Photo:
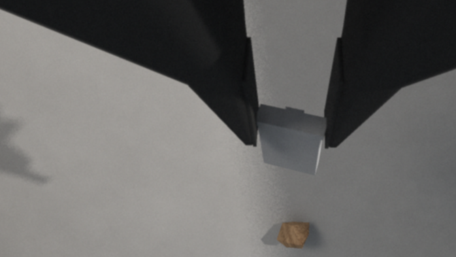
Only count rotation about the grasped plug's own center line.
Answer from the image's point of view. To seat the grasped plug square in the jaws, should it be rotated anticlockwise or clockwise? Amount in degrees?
anticlockwise, 14°
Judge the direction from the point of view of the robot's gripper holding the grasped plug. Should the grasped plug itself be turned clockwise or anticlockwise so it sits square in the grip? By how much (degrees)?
anticlockwise, 14°
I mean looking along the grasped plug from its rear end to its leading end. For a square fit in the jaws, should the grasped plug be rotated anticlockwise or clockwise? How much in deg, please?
anticlockwise, 14°
